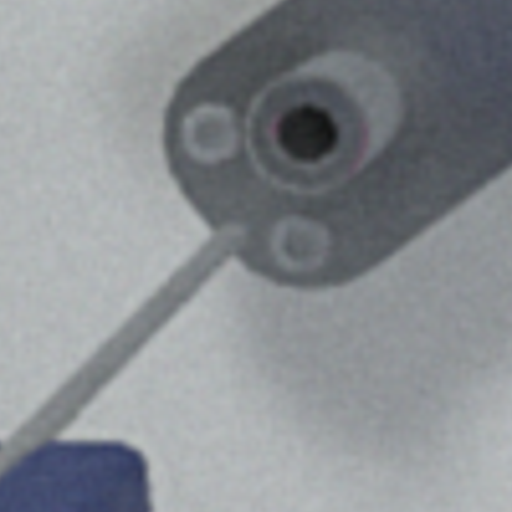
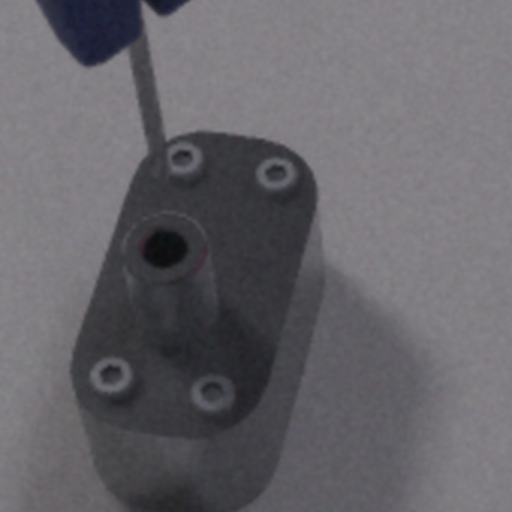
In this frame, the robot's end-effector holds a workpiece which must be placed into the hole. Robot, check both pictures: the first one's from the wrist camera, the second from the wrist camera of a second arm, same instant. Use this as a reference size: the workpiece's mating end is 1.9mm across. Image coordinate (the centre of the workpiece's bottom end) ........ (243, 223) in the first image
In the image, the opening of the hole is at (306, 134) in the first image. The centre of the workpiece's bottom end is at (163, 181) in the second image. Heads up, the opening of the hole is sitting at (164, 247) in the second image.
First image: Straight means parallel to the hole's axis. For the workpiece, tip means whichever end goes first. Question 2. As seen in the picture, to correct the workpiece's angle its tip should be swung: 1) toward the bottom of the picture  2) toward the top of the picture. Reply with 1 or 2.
1

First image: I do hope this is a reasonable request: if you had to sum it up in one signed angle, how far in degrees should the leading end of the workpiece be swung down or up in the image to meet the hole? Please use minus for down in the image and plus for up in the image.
-7°

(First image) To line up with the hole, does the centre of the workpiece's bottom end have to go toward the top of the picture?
yes

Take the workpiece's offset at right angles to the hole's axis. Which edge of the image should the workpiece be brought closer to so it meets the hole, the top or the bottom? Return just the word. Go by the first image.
top

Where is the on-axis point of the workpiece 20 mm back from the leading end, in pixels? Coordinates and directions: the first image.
(139, 329)

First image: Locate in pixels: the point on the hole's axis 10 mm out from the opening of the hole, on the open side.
(274, 157)

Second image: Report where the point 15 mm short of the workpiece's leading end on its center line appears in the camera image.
(151, 115)

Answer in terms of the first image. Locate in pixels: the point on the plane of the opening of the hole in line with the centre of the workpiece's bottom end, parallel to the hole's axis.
(300, 178)

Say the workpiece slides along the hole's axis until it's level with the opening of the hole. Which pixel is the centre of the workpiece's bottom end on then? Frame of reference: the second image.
(179, 270)

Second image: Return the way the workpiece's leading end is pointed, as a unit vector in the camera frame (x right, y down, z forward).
[-0.06, 0.50, 0.86]

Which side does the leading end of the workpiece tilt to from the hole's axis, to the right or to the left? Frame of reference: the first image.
right

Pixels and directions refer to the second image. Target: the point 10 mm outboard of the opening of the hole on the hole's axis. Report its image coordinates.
(155, 196)
